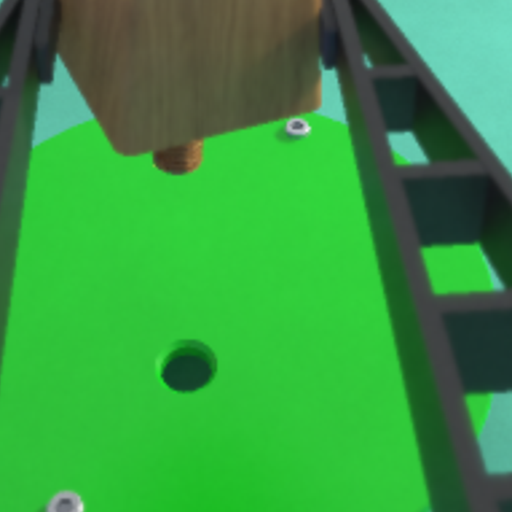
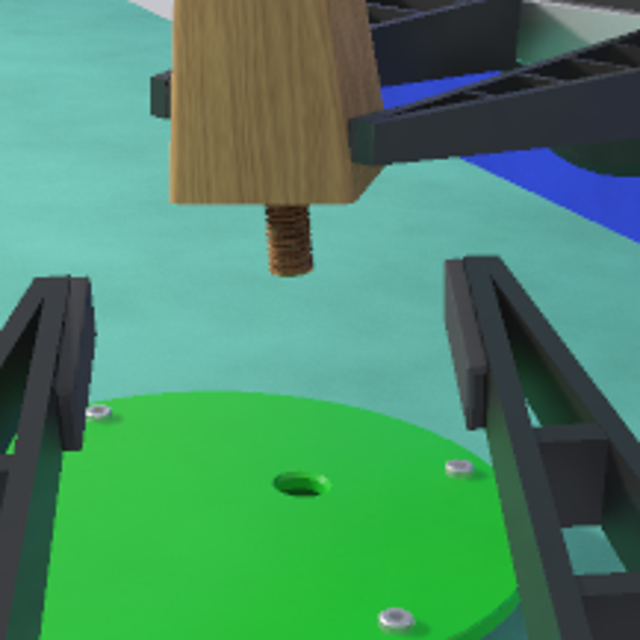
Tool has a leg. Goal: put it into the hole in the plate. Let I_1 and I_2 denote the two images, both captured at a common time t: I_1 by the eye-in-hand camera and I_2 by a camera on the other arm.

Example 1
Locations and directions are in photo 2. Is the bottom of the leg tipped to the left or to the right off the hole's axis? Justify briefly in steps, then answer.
Bottom at [291, 270]
30 mm back along its center line: [278, 99]
If it were straight, that would be at [299, 99]
The difference has a component of 21.4 px to the left
At about 6.01 px/mm, that's 21.4 / 6.01 = 3.6 mm
Its back end leans asin(3.6 / 30) = 7° that way, so its bottom points to the right
Final answer: right
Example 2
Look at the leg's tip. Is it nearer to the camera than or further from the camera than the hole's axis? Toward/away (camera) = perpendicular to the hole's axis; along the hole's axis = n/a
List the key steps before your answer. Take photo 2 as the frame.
Photo 2: bottom at [291, 270], hole at [301, 483]
Photo 1: bottom at [177, 159], hole at [186, 365]
Let g be the gap along the axis, d the offset away from photo 2's camera, and s the offset to the right in photo 2
s ≈ -3.6 mm
In photo 2 it looks 36.0 mm out along the axis: 0.9 g + 0.43 d = 36.0
In photo 1 it looks 29.3 mm out along the axis: 0.59 g - 0.66 d - 0.46 s = 29.3
Solving: g = 42.1 mm, d = -4.3 mm
Final answer: nearer
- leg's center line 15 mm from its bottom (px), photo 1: [181, 78]
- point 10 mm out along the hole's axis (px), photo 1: [183, 326]
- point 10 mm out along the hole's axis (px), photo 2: [304, 432]
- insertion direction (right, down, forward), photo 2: [-0.05, 0.96, 0.27]
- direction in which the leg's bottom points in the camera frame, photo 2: [0.06, 0.96, 0.28]
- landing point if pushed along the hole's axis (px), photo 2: [281, 493]
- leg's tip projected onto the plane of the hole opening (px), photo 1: [187, 338]
